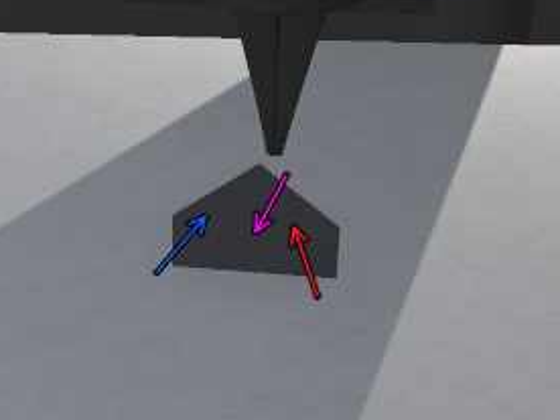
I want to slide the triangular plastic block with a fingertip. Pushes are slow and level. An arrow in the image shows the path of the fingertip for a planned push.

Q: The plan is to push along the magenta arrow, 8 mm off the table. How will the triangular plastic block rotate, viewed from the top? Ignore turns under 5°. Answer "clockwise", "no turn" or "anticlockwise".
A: anticlockwise
